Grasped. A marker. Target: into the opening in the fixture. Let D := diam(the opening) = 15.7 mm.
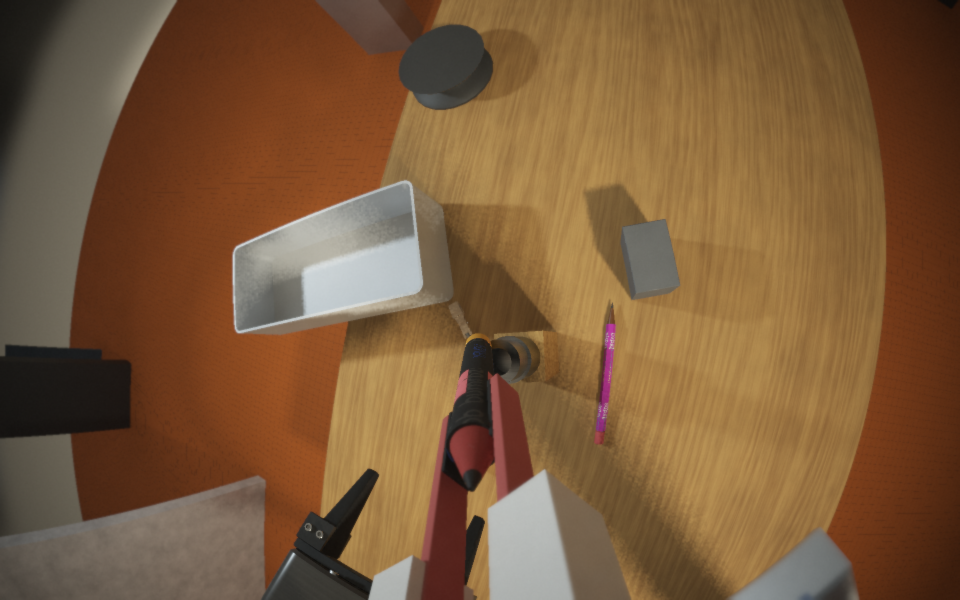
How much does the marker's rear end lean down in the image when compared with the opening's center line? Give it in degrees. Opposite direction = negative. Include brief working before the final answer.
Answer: Leading end at [478, 345]
50 mm back along its center line: [477, 369]
If it were straight, that would be at [442, 347]
The difference has a component of 26.4 px down in the image
At about 2.26 px/mm, that's 26.4 / 2.26 = 11.7 mm
Its rear end leans asin(11.7 / 50) = 14° that way, so its leading end points up in the image
Final answer: 14

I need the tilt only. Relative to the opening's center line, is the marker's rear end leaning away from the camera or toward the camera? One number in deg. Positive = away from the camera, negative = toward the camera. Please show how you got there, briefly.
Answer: Leading end at [478, 345]
50 mm back along its center line: [477, 369]
If it were straight, that would be at [442, 347]
The difference has a component of 29.0 px toward the camera
At about 2.11 px/mm, that's 29.0 / 2.11 = 13.7 mm
Its rear end leans asin(13.7 / 50) = 16° that way, so its leading end points away from the camera
Final answer: -16

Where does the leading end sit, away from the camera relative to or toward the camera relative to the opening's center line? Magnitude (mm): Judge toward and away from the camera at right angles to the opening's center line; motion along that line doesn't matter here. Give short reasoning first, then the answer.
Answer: Leading end at [478, 345], opening at [497, 362]
Gap along the axis ≈ 2.4 mm
Pushed straight in, it lands at [479, 345]
Its miss has a component of 15.9 px away from the camera
Scale that way ≈ 1.69 px/mm
Offset = 15.9 / 1.69 = 9.4 mm
Final answer: Away, 9.4 mm
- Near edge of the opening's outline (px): [511, 360]
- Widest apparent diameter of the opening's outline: 28 px
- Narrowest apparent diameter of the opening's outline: 27 px
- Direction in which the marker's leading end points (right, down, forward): [0.01, -0.10, 0.99]
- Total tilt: 21 degrees
